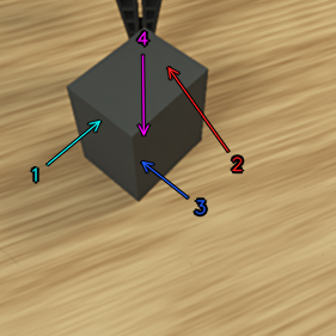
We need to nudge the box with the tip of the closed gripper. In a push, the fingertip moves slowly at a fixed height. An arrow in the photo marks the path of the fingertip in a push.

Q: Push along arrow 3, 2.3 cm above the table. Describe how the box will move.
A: It slides, and turns clockwise by about 25° (seen from above).
